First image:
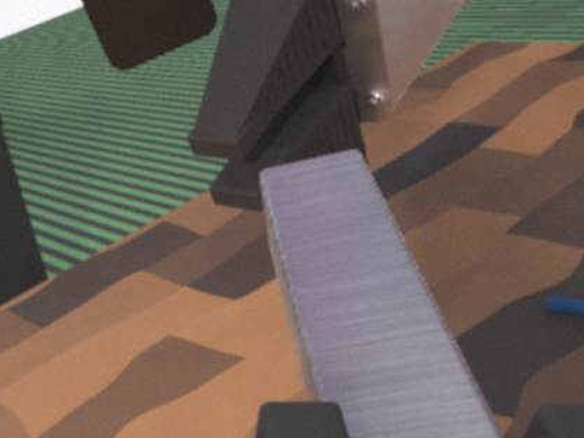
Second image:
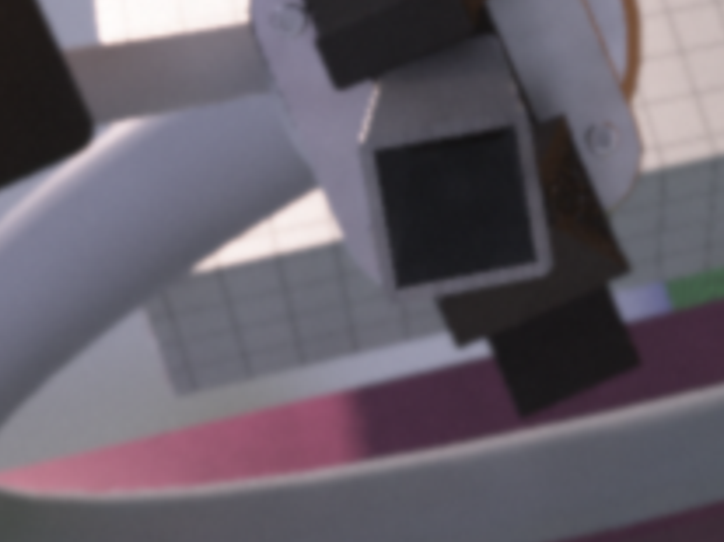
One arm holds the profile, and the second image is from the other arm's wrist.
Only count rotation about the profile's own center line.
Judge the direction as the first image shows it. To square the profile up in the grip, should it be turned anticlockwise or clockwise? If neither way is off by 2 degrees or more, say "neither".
clockwise

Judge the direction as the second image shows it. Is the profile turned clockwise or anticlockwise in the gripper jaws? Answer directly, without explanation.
clockwise
